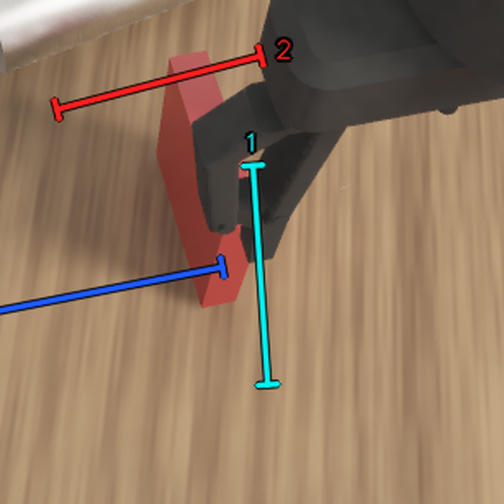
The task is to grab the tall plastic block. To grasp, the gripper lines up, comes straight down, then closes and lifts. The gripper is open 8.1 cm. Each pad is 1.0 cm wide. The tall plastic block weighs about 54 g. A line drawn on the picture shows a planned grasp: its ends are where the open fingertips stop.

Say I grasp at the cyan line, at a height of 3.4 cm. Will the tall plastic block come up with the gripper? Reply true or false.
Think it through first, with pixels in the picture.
Open fingertips: [267, 384] and [252, 165]
Way in: clear.
The fingers overlap it by 3.4 cm from their tips.
They only catch its edge, so the first finger pushes it aside.
Answer: false
